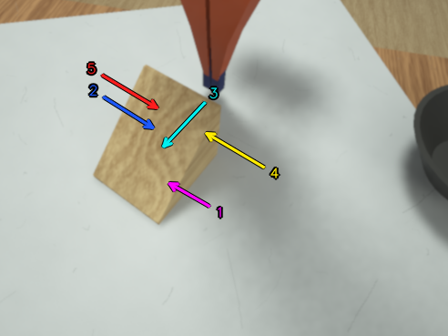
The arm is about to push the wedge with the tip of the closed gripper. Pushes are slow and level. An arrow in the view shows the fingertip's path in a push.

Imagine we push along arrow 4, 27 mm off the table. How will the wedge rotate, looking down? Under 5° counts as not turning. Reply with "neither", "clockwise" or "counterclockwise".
counterclockwise
